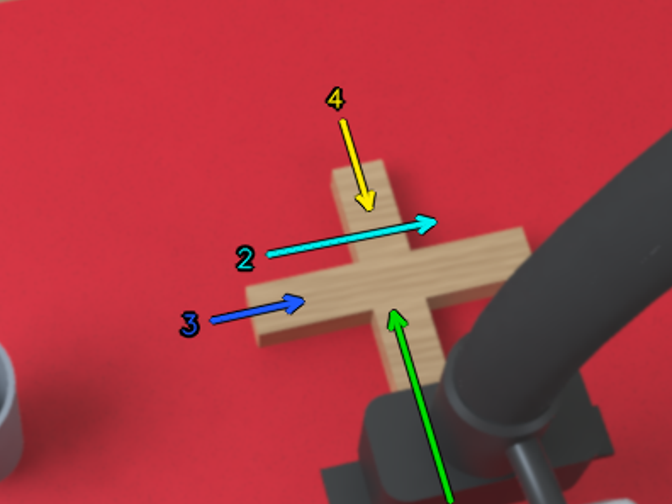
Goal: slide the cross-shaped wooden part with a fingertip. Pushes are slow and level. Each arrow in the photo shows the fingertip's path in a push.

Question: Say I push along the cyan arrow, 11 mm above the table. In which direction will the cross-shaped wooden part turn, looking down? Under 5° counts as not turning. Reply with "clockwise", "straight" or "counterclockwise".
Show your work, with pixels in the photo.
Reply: The push goes from (269, 254) to (432, 221).
In the photo, it goes mostly right.
The center of mass is at (390, 287).
The push's line passes above the center of mass.
Pushing right, above the center of mass, turns it clockwise.
Answer: clockwise
